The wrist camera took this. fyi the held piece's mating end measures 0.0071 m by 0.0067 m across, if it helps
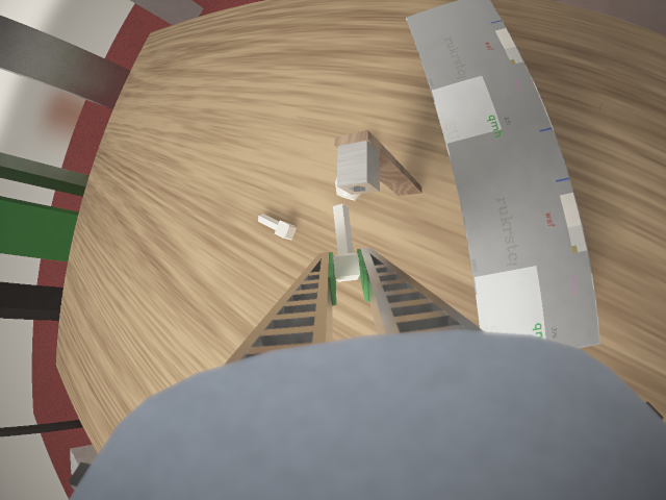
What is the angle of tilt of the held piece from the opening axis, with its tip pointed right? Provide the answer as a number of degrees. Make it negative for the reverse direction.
-7
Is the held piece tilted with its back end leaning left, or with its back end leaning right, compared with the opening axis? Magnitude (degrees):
Right, 7°
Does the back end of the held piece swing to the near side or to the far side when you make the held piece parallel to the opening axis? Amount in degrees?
Far side, 4°
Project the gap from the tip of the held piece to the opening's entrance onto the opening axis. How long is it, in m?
0.0047 m
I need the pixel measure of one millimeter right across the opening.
2.4
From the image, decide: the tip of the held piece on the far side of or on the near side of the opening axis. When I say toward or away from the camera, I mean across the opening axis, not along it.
Far side
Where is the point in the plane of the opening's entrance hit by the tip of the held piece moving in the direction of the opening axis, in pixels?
(339, 196)
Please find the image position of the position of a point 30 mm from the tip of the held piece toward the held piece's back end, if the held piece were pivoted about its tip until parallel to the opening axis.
(338, 273)
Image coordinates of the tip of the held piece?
(339, 206)
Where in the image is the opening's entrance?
(358, 188)
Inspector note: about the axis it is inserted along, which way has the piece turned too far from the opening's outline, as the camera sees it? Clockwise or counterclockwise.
clockwise
